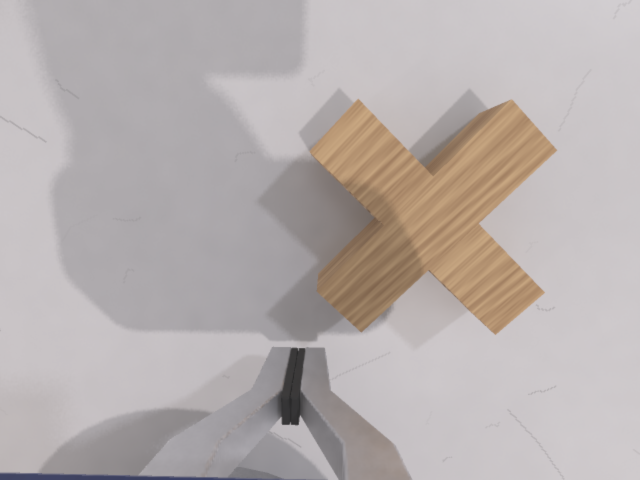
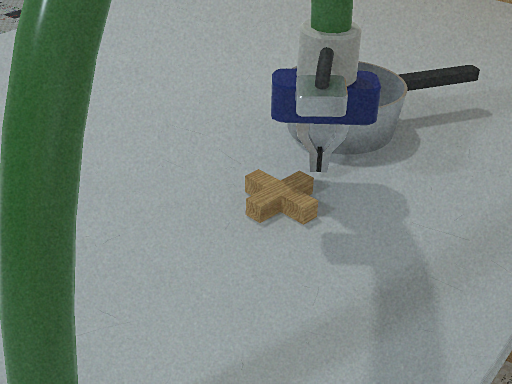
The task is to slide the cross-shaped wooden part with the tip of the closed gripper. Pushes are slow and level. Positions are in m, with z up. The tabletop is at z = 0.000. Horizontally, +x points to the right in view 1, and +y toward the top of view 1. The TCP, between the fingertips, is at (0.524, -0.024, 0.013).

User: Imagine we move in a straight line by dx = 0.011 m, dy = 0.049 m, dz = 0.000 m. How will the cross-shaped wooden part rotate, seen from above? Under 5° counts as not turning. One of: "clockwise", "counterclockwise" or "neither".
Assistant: clockwise

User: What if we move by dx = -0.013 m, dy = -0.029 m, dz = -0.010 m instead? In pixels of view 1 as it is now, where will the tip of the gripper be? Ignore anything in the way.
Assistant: (269, 407)
